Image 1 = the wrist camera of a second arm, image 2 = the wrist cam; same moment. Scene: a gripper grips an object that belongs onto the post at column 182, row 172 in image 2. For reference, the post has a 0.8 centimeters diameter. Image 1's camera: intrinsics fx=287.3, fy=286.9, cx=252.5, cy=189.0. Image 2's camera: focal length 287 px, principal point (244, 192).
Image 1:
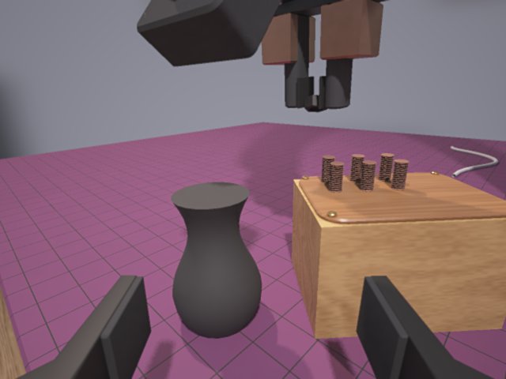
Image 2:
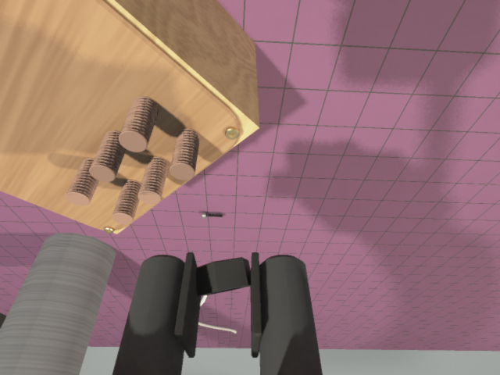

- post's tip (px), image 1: (328, 156)
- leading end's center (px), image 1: (315, 109)
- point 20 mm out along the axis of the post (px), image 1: (330, 123)
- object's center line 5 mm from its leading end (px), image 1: (316, 101)
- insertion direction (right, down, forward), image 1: [0.03, 0.94, 0.33]
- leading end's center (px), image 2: (222, 263)
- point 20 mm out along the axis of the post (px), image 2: (171, 227)
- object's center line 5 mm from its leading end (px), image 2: (225, 283)
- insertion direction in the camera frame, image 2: [0.00, -0.77, 0.63]
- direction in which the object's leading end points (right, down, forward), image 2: [-0.19, -0.92, 0.34]
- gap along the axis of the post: 27.9 mm
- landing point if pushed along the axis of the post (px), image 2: (226, 182)
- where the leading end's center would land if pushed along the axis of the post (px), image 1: (313, 152)
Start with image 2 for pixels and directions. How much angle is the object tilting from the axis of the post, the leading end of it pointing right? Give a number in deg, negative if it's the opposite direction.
-14
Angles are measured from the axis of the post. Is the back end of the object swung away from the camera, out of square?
Yes
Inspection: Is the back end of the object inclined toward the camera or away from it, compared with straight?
The back end is inclined 17° away from the camera.
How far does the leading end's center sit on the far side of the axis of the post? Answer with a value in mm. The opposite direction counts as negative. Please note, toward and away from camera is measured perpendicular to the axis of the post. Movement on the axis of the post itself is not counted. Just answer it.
2.3
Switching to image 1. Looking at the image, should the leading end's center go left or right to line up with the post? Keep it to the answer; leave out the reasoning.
right
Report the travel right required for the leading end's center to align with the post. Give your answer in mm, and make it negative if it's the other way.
9.5
